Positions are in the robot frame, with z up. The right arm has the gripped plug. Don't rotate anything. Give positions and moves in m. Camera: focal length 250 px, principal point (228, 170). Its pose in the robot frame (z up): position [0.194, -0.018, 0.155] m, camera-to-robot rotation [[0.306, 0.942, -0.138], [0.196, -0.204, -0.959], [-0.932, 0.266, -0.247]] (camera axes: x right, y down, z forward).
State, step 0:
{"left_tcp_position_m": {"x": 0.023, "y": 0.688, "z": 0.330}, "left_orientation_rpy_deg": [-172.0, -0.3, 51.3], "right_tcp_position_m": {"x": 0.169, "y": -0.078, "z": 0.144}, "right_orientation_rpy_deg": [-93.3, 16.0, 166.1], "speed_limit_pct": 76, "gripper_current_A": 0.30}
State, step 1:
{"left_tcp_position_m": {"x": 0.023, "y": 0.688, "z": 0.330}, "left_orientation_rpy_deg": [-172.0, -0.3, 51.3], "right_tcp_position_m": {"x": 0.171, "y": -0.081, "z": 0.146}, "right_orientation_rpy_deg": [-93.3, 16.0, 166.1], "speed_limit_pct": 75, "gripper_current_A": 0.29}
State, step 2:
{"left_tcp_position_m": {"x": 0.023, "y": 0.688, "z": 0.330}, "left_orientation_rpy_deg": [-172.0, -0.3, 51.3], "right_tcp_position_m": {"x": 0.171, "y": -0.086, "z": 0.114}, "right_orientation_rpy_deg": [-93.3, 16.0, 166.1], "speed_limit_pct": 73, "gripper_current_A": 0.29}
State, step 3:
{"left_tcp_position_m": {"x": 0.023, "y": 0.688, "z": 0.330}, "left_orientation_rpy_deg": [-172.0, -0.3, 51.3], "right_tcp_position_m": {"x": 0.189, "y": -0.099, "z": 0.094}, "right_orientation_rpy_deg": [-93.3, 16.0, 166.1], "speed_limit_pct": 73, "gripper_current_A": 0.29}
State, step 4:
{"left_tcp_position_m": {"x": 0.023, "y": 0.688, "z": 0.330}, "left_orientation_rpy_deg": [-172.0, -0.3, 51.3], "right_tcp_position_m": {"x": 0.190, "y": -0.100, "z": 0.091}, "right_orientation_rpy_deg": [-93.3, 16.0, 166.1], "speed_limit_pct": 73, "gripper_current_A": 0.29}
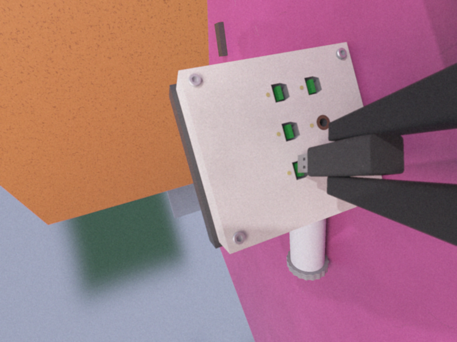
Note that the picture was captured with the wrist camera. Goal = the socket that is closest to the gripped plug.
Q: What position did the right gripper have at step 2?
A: {"x": 0.171, "y": -0.086, "z": 0.114}

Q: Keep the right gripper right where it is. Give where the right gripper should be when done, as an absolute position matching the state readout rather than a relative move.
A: {"x": 0.190, "y": -0.100, "z": 0.091}
